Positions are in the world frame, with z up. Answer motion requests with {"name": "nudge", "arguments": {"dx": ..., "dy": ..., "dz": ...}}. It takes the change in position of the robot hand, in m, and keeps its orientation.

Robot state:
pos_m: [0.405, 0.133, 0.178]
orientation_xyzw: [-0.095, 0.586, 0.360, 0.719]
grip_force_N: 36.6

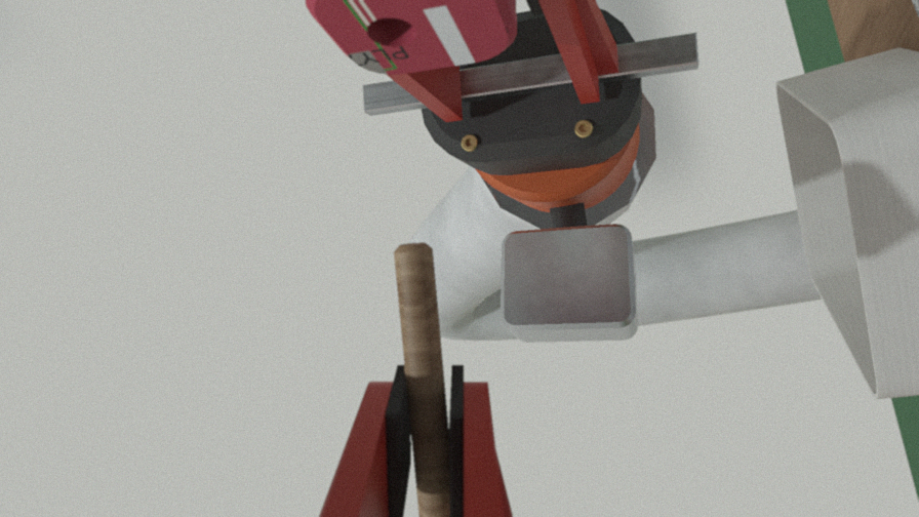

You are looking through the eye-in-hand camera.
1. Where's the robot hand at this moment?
[0.405, 0.133, 0.178]

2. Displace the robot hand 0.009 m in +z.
{"name": "nudge", "arguments": {"dx": 0.000, "dy": 0.000, "dz": 0.009}}

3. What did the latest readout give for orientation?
[-0.095, 0.586, 0.360, 0.719]
